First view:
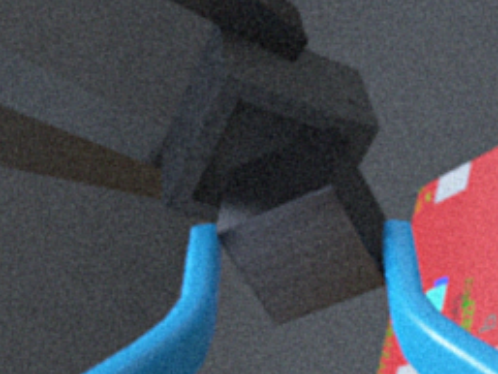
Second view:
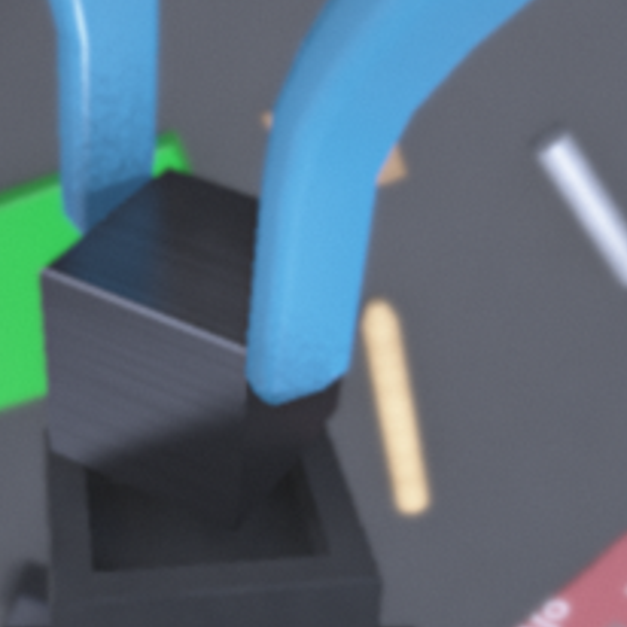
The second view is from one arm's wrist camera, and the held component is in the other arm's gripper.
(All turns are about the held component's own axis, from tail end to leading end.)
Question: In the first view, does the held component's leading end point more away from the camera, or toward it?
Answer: Away
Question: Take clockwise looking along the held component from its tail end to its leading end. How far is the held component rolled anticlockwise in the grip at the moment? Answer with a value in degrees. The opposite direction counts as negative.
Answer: 26
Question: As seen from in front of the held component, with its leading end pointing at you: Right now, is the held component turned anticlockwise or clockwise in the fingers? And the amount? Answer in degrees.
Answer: Clockwise, 26°
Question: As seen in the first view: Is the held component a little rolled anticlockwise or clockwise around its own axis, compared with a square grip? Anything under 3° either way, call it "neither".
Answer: Anticlockwise
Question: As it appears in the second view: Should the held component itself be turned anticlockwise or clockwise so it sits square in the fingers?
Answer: Clockwise
